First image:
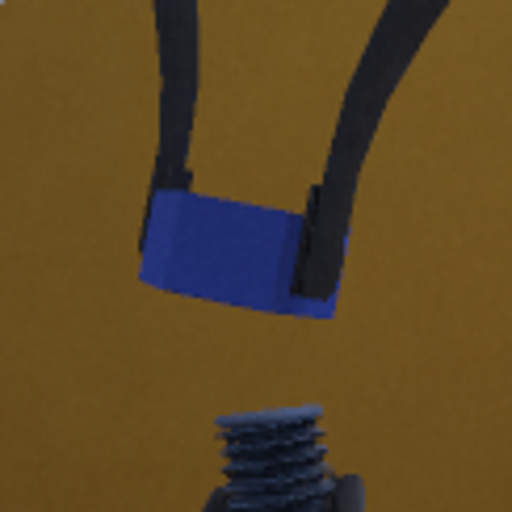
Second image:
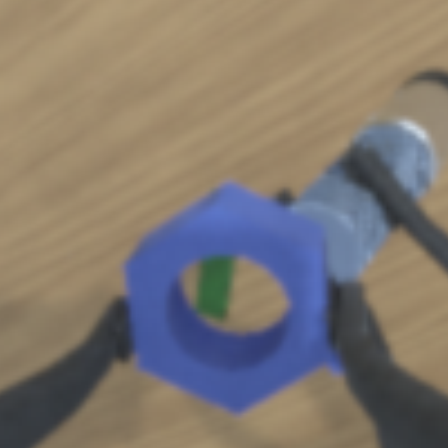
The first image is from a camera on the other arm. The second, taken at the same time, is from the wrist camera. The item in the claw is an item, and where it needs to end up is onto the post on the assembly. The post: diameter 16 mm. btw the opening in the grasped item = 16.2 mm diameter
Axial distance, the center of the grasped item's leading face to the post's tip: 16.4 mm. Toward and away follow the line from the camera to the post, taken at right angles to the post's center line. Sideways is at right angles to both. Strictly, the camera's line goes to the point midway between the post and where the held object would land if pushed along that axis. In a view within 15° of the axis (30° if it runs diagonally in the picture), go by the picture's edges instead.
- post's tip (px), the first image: [268, 411]
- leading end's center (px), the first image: [233, 300]
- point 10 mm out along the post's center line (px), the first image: [259, 340]
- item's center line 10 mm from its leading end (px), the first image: [246, 233]
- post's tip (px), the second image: [315, 250]
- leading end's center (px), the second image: [238, 280]
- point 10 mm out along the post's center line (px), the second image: [292, 276]
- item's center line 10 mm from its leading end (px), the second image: [230, 304]
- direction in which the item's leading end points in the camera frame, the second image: [0.04, -0.05, 1.00]
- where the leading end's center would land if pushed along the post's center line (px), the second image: [280, 237]
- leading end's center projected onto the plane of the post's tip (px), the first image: [246, 412]

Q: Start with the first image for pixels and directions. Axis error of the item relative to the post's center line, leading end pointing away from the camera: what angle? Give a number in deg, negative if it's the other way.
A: 8

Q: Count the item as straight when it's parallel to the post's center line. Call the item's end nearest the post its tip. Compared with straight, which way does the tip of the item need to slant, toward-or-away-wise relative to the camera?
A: Toward the camera

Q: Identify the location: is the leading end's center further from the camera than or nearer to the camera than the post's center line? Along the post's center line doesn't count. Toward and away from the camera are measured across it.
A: further

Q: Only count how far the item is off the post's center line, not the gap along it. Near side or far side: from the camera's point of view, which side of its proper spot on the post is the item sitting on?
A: Far side
